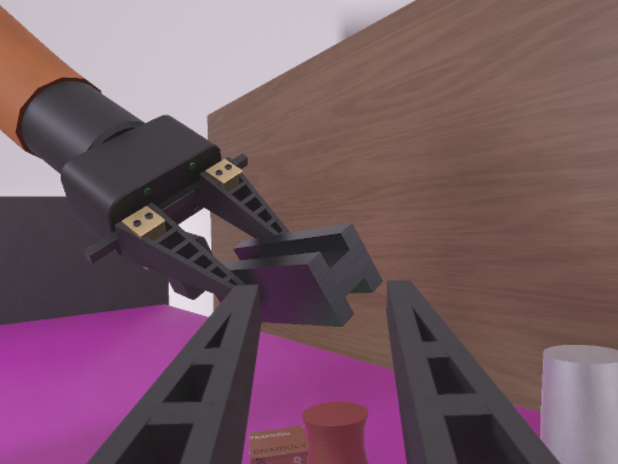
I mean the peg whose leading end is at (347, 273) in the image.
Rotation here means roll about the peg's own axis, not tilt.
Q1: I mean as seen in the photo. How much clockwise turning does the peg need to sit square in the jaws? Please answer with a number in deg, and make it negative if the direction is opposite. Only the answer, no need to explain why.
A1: 0
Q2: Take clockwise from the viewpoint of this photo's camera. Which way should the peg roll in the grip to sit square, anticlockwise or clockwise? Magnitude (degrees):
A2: 0°
